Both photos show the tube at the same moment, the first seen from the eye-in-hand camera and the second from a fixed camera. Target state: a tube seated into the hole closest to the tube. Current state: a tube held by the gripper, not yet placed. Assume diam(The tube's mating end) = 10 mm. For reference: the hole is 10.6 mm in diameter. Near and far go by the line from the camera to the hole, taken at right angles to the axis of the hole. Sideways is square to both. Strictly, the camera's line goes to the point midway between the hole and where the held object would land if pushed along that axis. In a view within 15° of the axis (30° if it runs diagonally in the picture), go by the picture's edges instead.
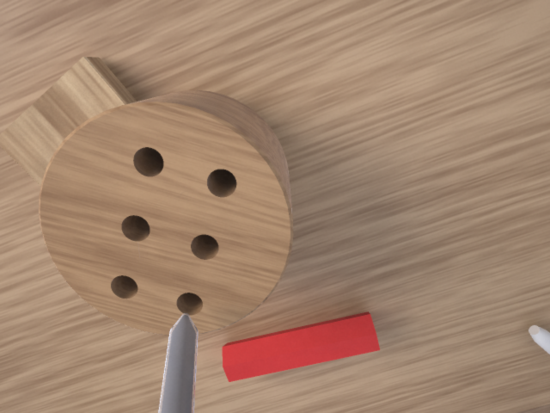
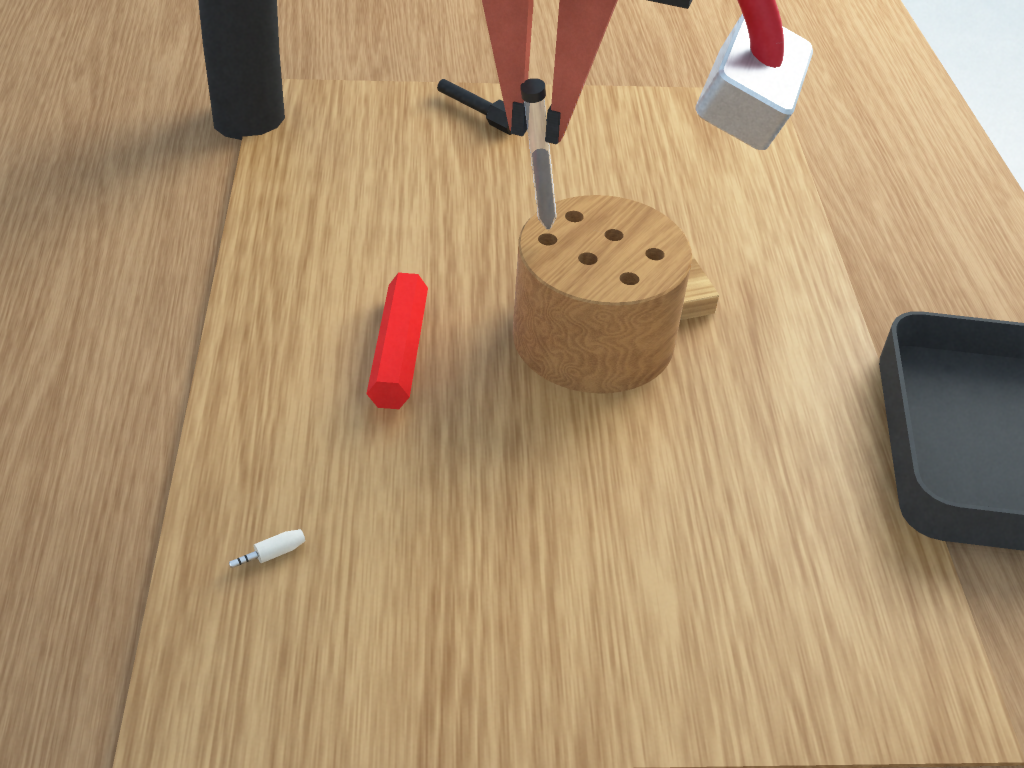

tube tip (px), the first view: (185, 315)
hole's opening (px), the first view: (189, 304)
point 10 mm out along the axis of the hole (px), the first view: (183, 320)
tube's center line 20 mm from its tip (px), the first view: (181, 357)
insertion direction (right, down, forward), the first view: [0.01, -0.33, 0.94]
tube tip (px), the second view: (548, 228)
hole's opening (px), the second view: (547, 239)
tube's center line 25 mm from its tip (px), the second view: (544, 194)
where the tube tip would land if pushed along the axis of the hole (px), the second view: (547, 239)
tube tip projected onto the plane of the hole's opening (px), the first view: (189, 304)
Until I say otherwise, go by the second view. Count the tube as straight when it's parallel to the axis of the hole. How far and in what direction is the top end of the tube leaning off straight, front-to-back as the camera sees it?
7° toward the camera
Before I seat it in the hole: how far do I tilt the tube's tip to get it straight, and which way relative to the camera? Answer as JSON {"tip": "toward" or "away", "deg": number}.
{"tip": "toward", "deg": 7}
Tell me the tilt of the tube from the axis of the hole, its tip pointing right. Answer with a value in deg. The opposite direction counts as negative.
+8
